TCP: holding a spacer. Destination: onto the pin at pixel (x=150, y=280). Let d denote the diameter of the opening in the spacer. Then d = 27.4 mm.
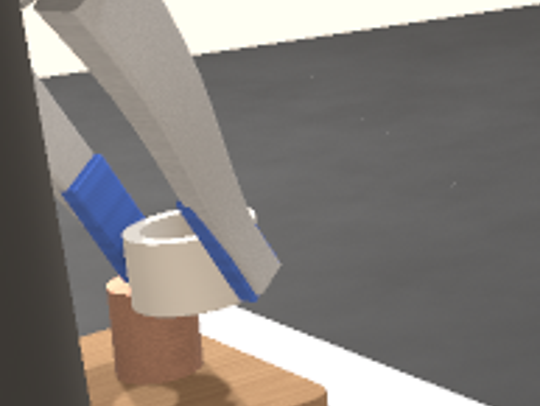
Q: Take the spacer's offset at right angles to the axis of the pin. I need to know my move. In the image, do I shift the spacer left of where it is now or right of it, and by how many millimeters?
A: Left of it, 12.9 mm

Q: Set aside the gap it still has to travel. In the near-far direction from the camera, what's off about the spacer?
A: It's too near the camera.

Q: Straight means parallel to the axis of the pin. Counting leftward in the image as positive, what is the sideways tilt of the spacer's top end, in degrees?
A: 2°

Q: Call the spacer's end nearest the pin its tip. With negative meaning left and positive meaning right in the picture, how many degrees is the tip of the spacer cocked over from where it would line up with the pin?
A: 2°

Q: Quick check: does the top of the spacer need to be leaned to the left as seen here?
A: No.
